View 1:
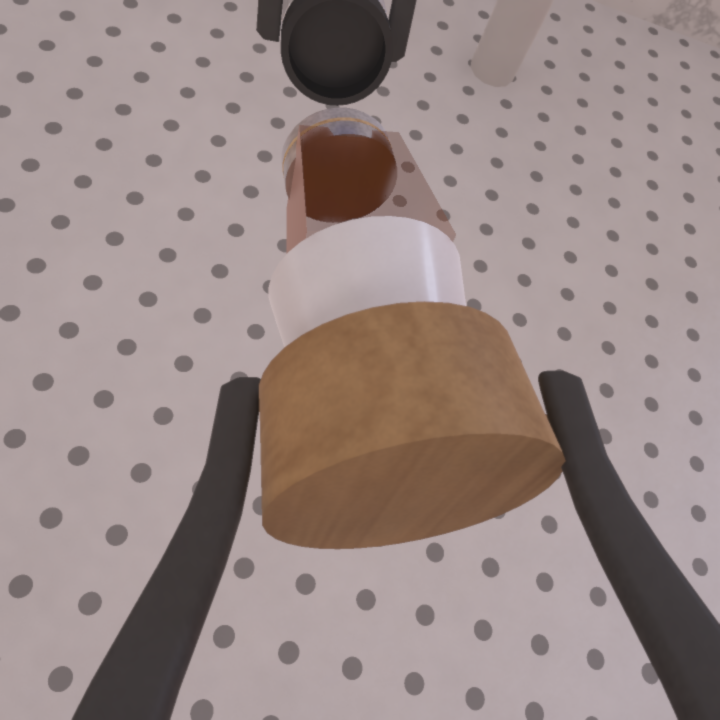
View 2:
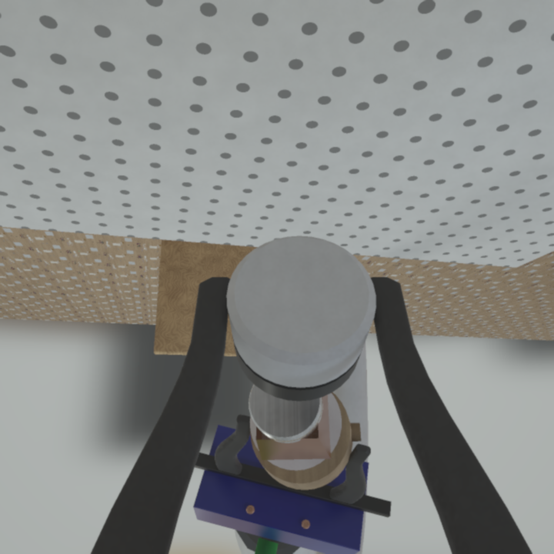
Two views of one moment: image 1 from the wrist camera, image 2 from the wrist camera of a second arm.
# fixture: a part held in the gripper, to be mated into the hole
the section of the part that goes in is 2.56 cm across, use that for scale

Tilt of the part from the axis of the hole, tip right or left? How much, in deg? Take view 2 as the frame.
7° left
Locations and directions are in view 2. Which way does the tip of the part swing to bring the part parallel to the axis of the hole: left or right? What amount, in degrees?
7° right
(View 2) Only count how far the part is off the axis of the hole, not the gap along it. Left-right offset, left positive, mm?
2.7 mm
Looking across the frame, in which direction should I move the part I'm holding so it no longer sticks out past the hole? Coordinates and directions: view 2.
To the right.
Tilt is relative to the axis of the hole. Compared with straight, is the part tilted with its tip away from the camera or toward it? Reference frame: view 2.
It's tilted with its tip toward the camera.
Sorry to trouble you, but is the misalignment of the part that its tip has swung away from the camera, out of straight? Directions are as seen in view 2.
No
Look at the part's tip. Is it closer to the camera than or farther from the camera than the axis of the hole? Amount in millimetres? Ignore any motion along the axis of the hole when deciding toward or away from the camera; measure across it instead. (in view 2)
0.4 mm farther
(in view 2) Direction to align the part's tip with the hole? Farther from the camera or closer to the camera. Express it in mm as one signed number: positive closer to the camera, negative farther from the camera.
+0.4
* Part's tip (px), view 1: (335, 153)
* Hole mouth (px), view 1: (337, 52)
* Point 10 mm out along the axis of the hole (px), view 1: (338, 69)
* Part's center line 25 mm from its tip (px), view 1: (353, 231)
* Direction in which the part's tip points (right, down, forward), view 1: [-0.17, -0.84, 0.52]
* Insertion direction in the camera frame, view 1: [-0.07, -0.78, 0.63]
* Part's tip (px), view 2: (284, 400)
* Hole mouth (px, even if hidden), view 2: (297, 339)
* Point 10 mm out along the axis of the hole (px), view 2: (296, 355)
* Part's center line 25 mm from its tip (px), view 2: (291, 414)
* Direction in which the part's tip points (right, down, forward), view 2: [-0.13, -0.44, -0.89]
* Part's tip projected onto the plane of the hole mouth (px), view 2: (287, 337)
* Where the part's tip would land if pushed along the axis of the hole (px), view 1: (327, 52)
